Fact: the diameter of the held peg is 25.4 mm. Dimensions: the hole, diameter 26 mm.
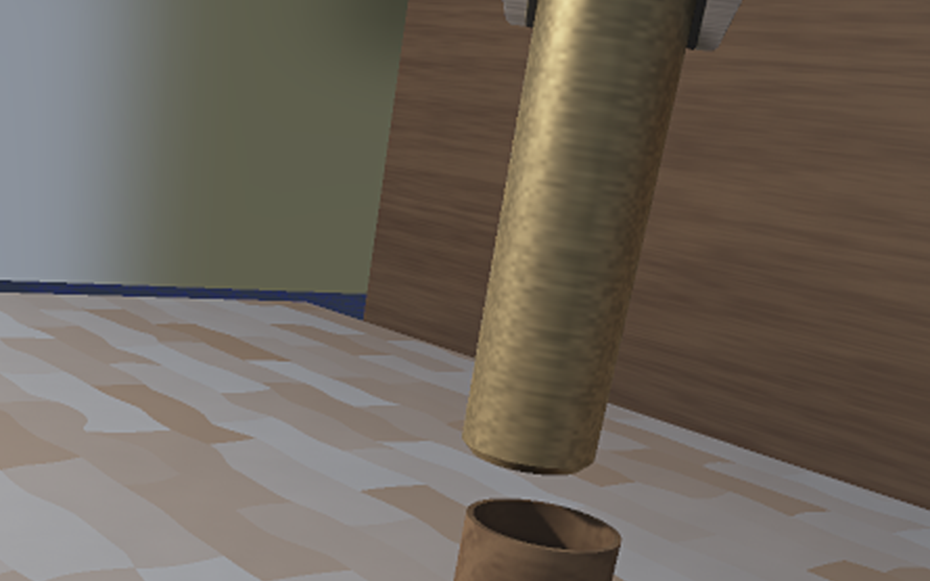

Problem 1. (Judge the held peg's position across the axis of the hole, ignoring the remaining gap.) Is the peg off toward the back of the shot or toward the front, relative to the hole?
Toward the back

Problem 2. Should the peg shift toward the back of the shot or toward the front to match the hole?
Toward the front
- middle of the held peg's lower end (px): (526, 457)
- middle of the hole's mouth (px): (543, 523)
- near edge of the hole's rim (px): (540, 545)
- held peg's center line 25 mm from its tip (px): (552, 325)
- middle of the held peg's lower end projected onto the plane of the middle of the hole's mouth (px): (517, 499)
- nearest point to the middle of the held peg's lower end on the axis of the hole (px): (553, 479)
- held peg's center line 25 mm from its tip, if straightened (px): (552, 325)
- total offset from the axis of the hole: 13 mm
